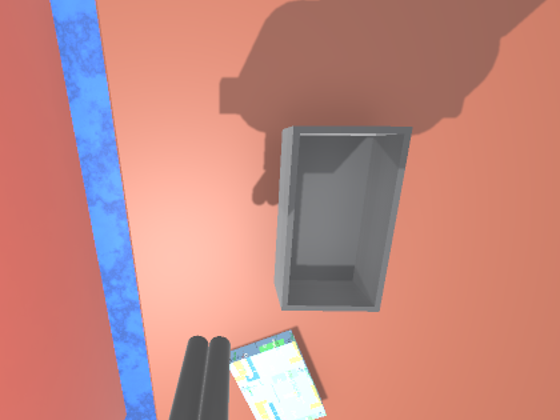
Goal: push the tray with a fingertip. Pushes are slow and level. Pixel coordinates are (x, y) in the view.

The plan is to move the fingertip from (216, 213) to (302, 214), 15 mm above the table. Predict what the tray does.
It slides along with almost no turn.
